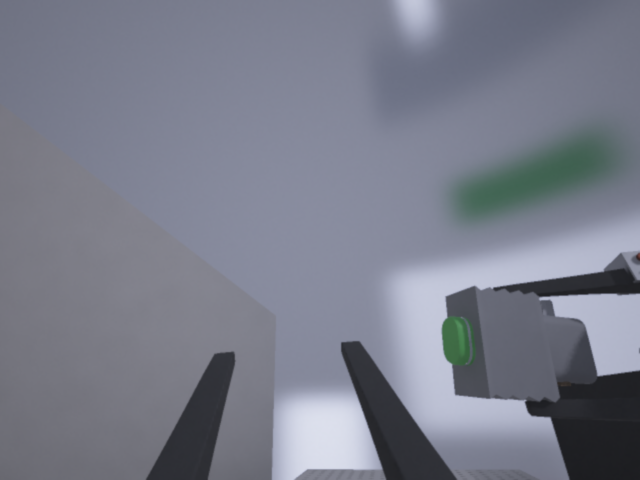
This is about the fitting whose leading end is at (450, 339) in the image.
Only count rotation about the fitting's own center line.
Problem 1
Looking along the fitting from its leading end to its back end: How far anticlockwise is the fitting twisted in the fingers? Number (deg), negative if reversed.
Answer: -11.7
